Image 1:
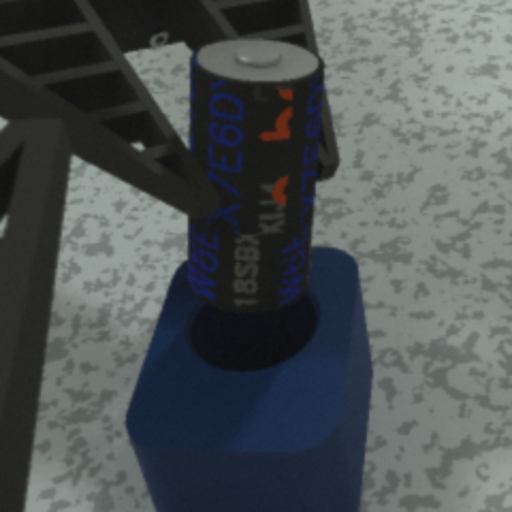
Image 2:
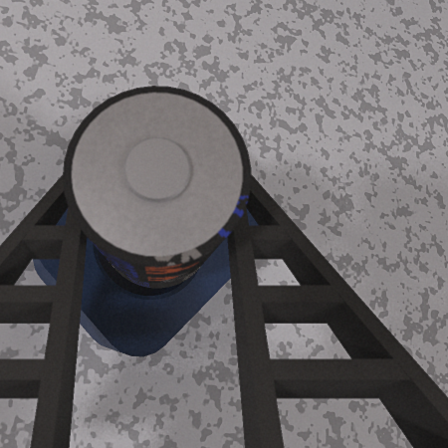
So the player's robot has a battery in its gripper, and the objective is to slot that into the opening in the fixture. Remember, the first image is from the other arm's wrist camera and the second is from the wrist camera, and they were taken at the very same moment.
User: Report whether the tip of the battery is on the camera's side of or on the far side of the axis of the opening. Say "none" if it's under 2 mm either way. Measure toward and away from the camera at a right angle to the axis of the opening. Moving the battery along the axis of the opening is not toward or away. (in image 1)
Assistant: none

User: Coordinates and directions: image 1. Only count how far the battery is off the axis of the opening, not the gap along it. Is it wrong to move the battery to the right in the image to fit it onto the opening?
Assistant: Yes

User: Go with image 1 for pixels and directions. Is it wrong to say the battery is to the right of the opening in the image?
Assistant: No

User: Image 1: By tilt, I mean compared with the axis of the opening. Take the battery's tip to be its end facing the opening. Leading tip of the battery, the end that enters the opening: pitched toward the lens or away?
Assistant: Toward the lens

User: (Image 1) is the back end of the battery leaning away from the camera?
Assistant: yes

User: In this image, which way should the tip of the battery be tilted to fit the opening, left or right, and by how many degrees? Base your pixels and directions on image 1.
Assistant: Right, 13 degrees
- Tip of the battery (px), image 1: (248, 280)
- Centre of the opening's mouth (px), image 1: (252, 320)
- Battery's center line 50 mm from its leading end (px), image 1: (258, 59)
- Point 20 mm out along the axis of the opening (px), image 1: (236, 251)
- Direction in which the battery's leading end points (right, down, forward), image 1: [-0.06, 0.90, 0.44]
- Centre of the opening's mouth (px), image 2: (150, 240)
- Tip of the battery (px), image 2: (157, 233)
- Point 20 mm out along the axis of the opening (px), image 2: (172, 227)
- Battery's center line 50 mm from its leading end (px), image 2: (157, 170)
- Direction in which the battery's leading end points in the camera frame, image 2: [0.00, 0.24, 0.97]
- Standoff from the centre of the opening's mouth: 11.2 mm
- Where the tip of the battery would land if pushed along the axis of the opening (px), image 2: (145, 240)
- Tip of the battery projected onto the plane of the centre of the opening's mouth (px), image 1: (256, 318)

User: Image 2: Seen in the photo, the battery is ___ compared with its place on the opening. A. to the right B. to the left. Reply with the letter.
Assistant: B

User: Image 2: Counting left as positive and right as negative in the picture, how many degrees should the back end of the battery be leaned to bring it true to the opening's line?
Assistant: -15°

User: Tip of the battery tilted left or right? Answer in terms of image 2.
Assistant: Right
